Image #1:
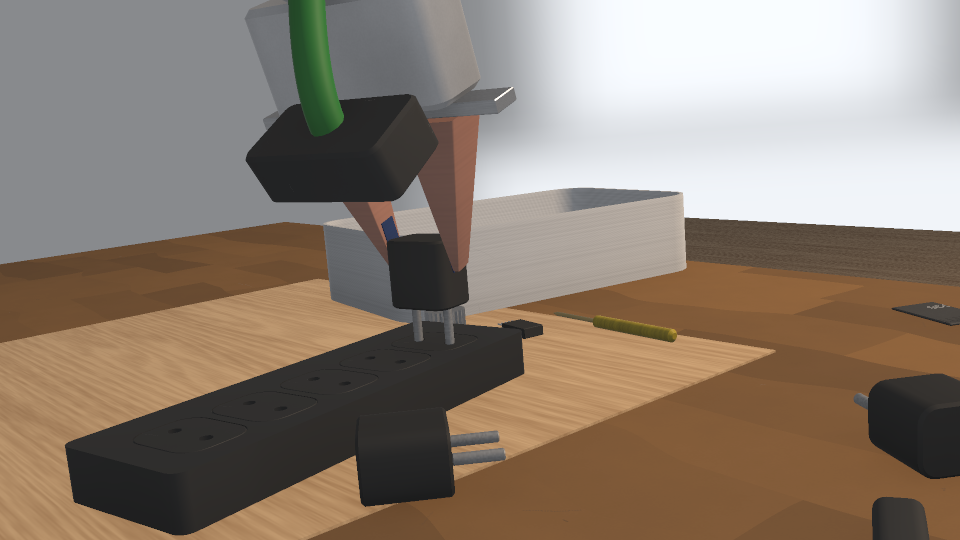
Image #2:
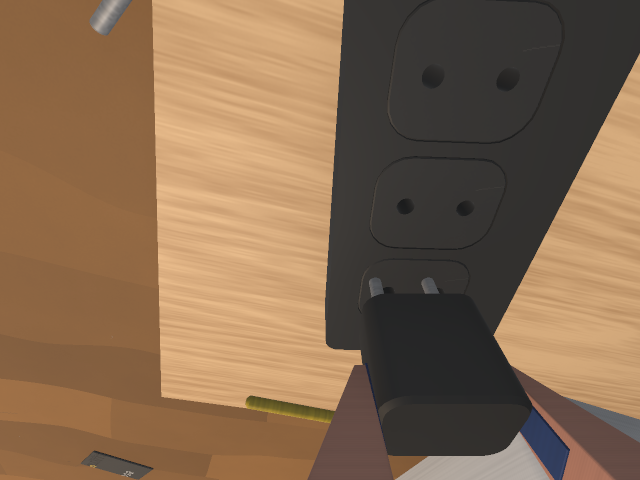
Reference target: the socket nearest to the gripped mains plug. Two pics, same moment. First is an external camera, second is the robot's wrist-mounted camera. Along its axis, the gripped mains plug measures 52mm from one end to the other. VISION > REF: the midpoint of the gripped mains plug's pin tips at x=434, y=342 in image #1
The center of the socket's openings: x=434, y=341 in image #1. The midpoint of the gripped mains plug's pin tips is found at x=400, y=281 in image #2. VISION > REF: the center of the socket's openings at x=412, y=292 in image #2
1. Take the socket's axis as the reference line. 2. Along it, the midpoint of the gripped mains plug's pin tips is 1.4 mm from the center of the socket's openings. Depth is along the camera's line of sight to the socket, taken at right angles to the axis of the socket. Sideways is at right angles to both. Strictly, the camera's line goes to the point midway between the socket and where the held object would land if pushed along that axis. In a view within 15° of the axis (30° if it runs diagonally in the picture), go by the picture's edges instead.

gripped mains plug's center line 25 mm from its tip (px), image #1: x=429, y=292
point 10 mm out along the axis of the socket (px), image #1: x=432, y=321
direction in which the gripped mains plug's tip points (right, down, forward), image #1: [0.08, 0.98, 0.17]
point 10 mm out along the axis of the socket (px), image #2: x=419, y=312
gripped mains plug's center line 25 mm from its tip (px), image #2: x=418, y=336
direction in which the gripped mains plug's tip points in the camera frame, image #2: [0.00, -0.55, 0.83]
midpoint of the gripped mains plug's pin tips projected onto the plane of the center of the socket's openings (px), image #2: x=400, y=278
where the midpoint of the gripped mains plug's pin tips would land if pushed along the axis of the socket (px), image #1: x=434, y=345
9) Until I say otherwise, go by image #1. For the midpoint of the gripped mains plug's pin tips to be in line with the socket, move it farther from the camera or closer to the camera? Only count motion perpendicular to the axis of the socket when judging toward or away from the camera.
farther
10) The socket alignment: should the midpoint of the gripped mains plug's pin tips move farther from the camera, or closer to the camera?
farther
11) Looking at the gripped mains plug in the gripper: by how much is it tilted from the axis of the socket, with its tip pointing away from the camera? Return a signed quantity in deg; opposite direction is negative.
0
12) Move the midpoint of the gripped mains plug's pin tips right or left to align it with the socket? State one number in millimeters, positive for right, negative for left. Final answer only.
0
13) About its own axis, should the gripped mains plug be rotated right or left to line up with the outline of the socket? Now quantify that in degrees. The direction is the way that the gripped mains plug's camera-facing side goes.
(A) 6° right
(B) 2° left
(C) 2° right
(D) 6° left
B
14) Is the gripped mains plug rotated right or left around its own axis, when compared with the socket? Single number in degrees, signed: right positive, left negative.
+2
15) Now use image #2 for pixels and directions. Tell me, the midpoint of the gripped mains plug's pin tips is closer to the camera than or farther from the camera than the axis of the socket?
closer
